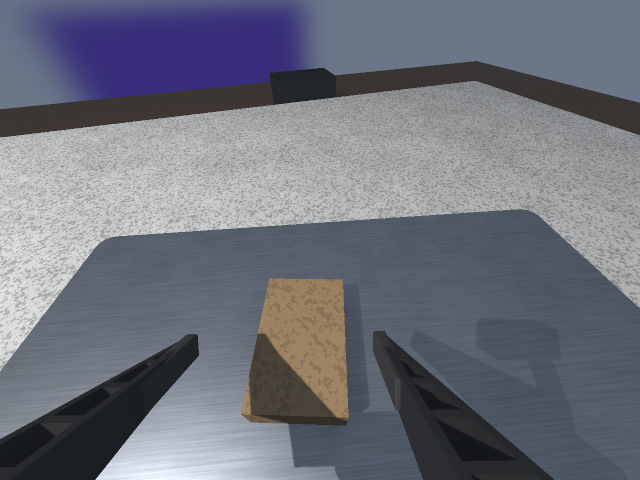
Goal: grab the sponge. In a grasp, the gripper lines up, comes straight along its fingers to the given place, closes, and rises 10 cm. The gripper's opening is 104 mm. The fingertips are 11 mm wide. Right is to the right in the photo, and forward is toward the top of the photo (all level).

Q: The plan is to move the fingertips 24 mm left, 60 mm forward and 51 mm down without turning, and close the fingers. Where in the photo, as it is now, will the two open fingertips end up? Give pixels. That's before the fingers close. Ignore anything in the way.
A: (216, 301) and (329, 298)

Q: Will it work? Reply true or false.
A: false

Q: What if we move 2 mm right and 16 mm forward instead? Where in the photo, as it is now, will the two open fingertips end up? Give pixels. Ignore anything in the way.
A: (210, 319) and (372, 316)

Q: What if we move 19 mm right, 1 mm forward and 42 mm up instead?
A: (207, 306) and (424, 302)
